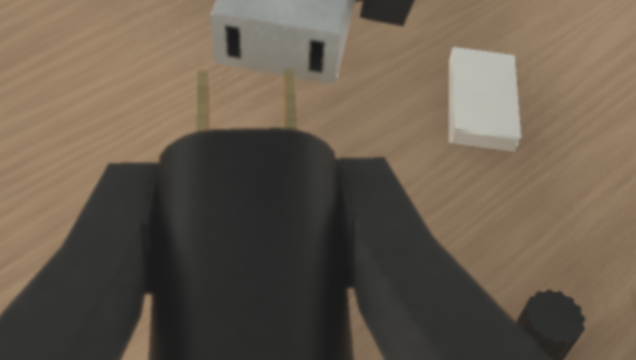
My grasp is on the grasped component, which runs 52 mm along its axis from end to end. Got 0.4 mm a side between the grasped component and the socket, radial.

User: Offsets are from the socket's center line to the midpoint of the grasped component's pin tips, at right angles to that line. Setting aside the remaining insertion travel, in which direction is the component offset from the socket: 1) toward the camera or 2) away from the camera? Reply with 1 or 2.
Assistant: 2
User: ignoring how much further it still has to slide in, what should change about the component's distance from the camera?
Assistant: make it closer
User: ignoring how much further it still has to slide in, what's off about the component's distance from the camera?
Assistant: it's too far
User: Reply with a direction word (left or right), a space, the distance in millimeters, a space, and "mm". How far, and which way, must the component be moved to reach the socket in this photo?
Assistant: right 3 mm
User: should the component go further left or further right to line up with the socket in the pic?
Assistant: further right
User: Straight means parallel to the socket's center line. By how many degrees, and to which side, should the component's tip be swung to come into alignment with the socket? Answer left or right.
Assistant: 15 degrees, right
